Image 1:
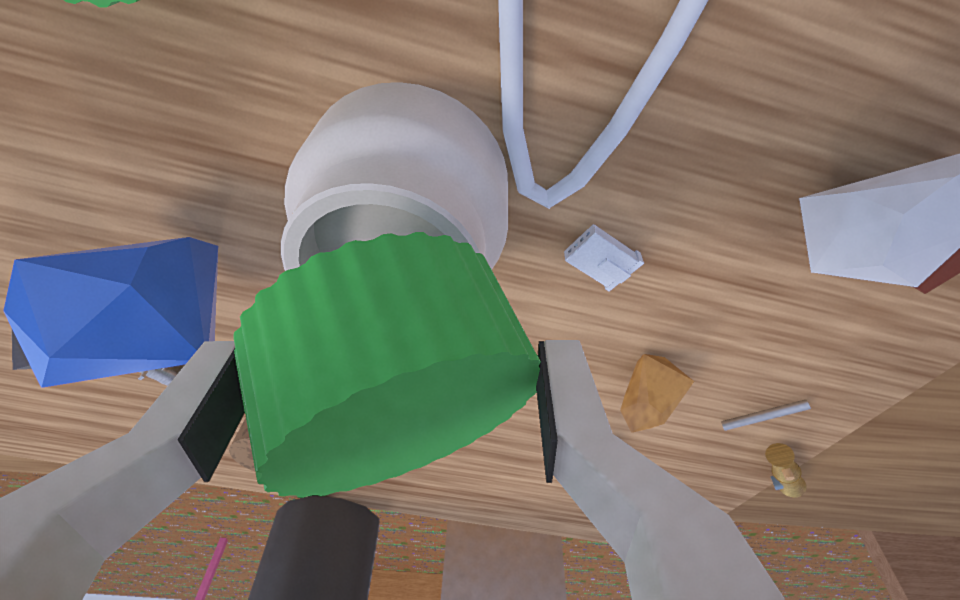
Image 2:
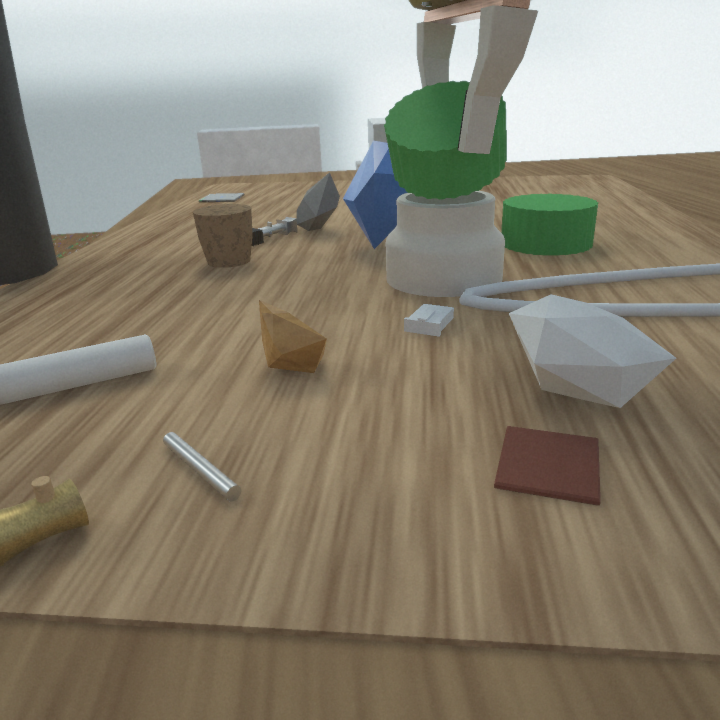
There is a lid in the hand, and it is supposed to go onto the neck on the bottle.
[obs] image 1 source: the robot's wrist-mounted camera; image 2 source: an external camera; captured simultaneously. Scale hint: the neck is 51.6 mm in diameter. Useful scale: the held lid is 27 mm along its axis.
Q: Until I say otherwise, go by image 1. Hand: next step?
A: Tilt the lid's back end 29 deg to the left and 6 deg nearer to the camera, pivoting on its leading end. Move the lid 1.3 mm to the left and 1.5 mm further from the camera. Then push it straight on.

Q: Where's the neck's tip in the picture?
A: [383, 275]

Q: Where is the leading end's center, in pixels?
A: [375, 322]

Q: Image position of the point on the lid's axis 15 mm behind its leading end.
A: [395, 379]

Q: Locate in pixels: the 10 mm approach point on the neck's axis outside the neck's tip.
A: [375, 302]

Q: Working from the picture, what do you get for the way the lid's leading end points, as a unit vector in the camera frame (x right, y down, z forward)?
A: [-0.39, -0.79, 0.48]

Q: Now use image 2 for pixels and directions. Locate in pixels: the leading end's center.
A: [449, 162]

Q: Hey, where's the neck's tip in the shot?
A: [445, 196]

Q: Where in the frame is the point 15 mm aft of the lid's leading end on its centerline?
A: [446, 136]

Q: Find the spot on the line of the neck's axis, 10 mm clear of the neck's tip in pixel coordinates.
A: [445, 177]

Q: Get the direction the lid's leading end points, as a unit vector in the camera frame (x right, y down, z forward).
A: [0.21, 0.59, 0.78]

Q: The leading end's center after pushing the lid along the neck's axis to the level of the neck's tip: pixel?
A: [448, 197]

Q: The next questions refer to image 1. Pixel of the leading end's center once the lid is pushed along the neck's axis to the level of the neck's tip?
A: [389, 272]

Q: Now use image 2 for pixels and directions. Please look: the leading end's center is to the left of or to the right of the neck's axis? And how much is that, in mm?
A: 1.4 mm right

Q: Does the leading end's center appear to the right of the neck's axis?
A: Yes

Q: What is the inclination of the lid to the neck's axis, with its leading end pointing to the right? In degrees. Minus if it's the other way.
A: +6

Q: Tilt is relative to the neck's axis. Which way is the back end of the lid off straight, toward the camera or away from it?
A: Toward the camera, by 29°.

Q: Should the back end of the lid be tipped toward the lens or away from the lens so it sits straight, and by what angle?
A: Away from the lens, 29°
